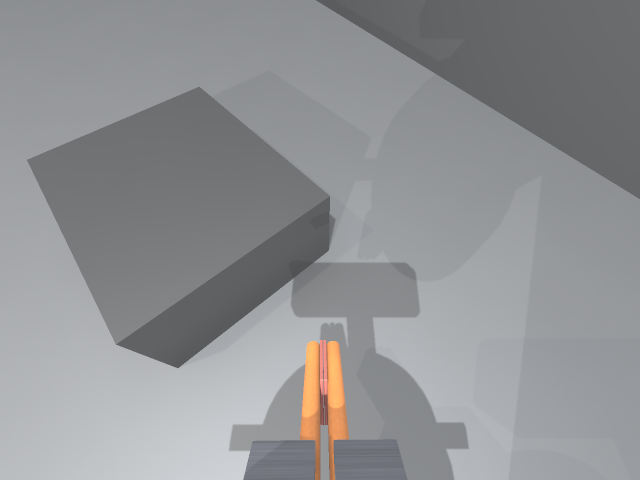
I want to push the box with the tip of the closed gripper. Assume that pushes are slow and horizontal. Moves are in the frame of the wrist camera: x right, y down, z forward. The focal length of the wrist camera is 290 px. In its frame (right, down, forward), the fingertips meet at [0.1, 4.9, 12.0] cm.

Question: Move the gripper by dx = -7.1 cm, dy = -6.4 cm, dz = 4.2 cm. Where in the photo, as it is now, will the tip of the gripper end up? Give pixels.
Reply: [195, 213]

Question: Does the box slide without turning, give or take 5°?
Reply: Yes.
